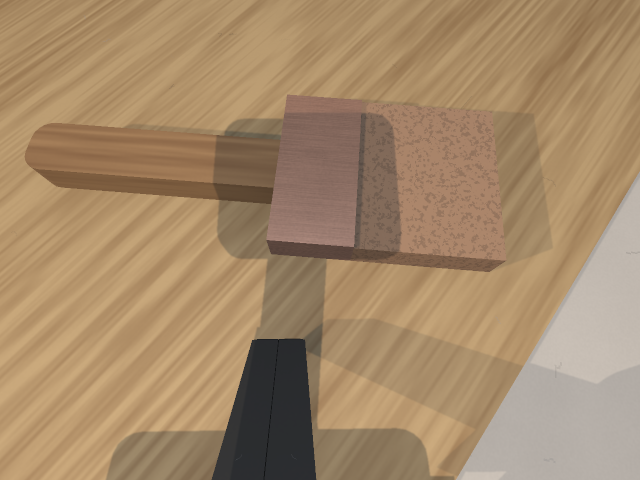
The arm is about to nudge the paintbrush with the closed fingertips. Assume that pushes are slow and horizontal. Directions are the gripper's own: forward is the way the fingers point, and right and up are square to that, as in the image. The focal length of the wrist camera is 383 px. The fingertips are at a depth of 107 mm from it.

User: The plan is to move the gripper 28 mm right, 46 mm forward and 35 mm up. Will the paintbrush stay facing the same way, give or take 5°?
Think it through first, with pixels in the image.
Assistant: The push goes from (279, 345) to (369, 165).
In the image, it goes mostly up.
The center of mass is at (307, 174).
The push's line passes right of the center of mass.
Pushing up, right of the center of mass, turns it counterclockwise.
Answer: No.

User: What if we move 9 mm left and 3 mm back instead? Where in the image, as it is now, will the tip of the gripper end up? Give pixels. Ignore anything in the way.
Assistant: (245, 354)
